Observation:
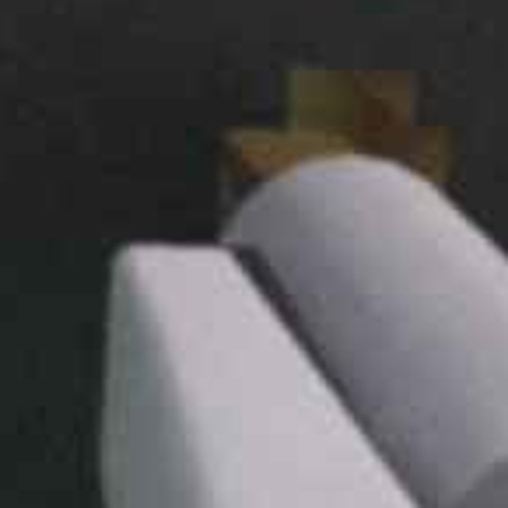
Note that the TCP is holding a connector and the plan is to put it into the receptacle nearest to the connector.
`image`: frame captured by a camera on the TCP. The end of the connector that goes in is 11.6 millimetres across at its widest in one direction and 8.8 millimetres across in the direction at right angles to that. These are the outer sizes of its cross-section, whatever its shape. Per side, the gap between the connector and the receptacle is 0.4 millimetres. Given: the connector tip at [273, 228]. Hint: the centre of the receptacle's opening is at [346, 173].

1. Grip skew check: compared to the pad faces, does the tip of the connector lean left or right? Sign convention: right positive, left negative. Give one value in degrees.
-1.2
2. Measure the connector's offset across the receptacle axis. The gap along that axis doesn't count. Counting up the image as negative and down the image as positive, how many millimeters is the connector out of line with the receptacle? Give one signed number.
+1.9 mm
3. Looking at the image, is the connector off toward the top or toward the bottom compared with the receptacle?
It's off toward the bottom of the image.
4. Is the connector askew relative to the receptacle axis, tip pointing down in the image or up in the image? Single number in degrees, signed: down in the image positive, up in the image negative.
0.4
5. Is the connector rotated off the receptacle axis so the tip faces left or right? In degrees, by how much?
0.1° right
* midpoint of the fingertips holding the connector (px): [393, 363]
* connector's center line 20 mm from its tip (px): [361, 346]
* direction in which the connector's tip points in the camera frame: [-0.04, -0.13, 0.99]
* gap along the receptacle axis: 4.4 mm
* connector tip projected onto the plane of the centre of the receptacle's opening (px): [256, 206]
